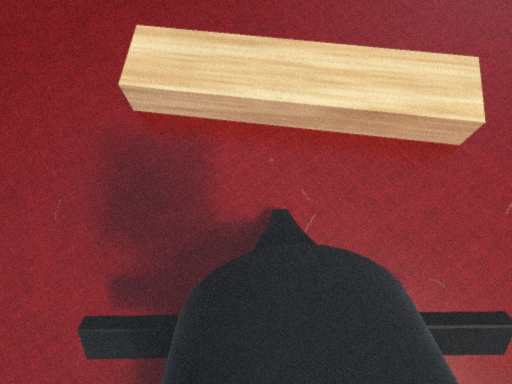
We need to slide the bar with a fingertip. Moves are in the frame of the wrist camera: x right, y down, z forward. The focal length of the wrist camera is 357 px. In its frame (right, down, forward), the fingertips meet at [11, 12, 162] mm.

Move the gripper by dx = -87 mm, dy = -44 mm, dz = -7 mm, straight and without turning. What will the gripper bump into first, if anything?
Nothing

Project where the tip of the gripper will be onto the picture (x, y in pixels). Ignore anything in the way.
[81, 117]

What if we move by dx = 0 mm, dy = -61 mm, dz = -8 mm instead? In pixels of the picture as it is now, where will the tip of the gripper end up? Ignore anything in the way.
[281, 77]

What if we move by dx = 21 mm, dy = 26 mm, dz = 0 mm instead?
[327, 275]

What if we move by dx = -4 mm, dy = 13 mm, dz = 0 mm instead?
[272, 245]

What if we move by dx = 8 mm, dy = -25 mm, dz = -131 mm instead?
[476, 44]
